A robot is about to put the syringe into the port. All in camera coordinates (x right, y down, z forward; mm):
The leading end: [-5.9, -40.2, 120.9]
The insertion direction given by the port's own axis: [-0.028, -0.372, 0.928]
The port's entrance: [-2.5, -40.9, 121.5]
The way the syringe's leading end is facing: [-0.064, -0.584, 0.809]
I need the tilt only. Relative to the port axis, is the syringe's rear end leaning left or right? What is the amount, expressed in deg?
Right, 2°

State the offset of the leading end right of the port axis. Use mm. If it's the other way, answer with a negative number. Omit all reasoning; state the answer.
-3.5

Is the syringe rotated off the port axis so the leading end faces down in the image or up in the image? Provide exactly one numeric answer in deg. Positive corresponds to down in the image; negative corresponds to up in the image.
-14
